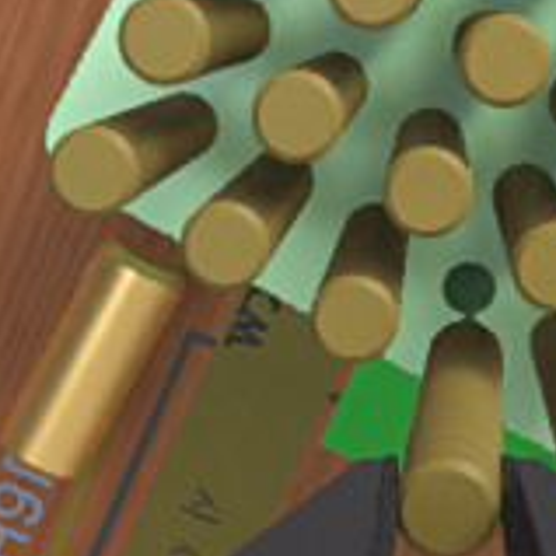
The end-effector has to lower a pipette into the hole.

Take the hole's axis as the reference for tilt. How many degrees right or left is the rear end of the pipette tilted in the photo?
2° left.

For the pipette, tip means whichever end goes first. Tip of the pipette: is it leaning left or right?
Right.

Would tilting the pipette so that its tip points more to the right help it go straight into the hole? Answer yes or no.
no

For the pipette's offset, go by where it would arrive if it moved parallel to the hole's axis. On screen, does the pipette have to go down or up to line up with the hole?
Up
